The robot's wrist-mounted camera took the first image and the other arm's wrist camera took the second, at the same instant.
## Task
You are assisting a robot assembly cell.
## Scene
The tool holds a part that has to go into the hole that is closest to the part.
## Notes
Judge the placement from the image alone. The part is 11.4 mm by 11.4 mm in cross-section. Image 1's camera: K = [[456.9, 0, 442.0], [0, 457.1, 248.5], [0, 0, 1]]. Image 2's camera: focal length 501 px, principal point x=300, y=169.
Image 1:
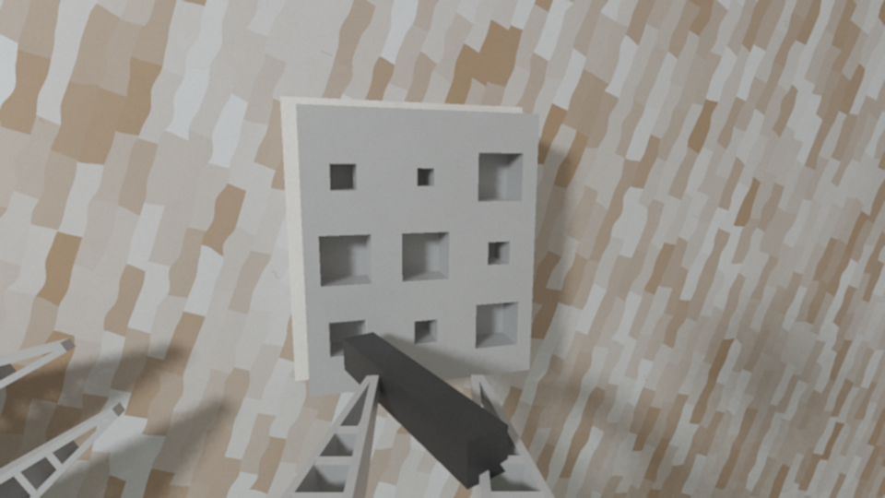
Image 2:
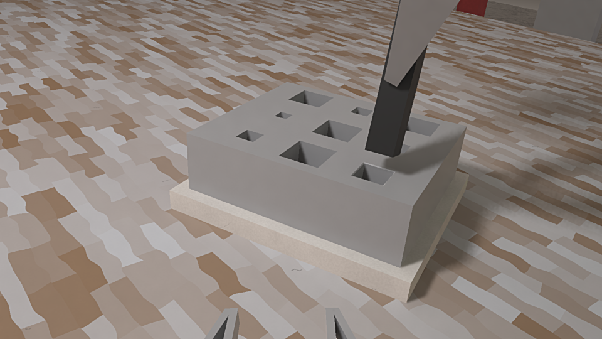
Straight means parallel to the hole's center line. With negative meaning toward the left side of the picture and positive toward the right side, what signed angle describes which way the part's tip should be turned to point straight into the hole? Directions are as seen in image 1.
+17°
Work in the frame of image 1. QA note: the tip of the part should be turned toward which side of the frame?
Right
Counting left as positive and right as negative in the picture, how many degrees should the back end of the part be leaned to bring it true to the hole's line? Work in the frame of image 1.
17°
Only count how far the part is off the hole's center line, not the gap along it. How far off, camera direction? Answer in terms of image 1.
2.0 mm too far from the camera.
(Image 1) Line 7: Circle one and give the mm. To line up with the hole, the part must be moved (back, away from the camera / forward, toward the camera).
Forward, toward the camera, 2.0 mm
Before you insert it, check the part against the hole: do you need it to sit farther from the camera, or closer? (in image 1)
Closer
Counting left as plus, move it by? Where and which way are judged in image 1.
2.6 mm
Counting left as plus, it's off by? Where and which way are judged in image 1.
-2.6 mm
